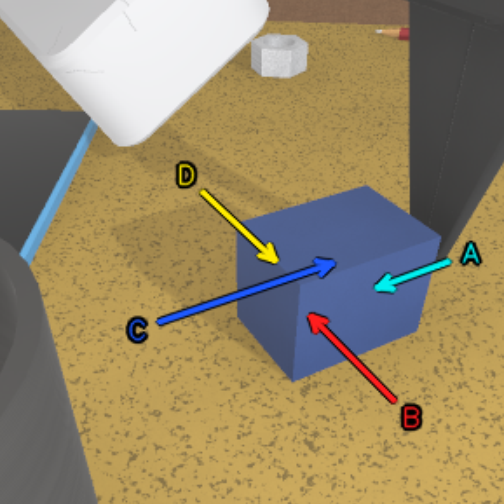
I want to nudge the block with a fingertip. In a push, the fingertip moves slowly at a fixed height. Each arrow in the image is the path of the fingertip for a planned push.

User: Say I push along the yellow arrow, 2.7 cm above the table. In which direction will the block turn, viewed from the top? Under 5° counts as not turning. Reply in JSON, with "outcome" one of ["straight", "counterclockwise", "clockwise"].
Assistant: {"outcome": "counterclockwise"}
